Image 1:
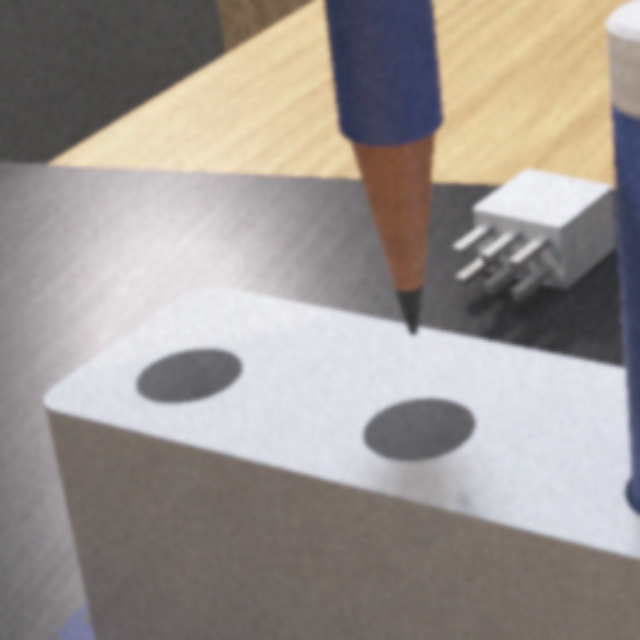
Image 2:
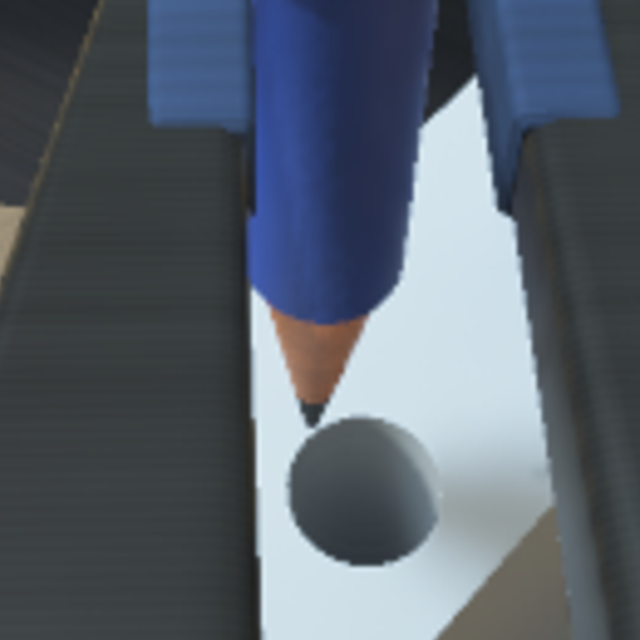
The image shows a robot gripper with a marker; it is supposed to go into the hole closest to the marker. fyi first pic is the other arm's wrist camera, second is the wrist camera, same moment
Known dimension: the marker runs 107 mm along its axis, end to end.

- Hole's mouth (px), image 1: (419, 428)
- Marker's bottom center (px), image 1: (413, 333)
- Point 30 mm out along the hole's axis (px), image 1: (396, 227)
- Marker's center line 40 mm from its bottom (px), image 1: (384, 57)
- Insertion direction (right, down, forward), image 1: [0.05, 0.93, 0.38]
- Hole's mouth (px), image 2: (364, 489)
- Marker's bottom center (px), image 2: (311, 422)
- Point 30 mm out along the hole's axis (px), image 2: (369, 340)
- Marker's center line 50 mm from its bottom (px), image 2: (331, 115)
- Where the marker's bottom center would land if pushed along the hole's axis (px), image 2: (312, 475)
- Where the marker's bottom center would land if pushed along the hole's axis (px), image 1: (421, 407)
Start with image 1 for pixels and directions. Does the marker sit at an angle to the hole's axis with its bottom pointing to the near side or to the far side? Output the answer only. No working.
Far side
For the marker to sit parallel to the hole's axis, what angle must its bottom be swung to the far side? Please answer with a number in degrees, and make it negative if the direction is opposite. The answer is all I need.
-2
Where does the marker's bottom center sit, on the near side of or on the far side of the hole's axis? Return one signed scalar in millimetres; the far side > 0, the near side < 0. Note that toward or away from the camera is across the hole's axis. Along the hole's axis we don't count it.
5.2
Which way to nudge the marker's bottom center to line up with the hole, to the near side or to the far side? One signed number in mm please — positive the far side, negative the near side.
-5.2
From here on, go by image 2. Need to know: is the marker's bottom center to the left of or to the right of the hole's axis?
Left
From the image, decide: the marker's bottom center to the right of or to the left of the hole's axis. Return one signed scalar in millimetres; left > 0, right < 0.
5.1
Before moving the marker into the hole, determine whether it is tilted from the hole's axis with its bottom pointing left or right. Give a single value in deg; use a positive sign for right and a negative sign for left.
-2
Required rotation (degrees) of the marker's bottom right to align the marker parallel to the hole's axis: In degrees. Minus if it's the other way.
2
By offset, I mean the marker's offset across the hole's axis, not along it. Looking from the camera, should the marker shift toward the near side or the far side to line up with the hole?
Near side
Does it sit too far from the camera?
Yes.
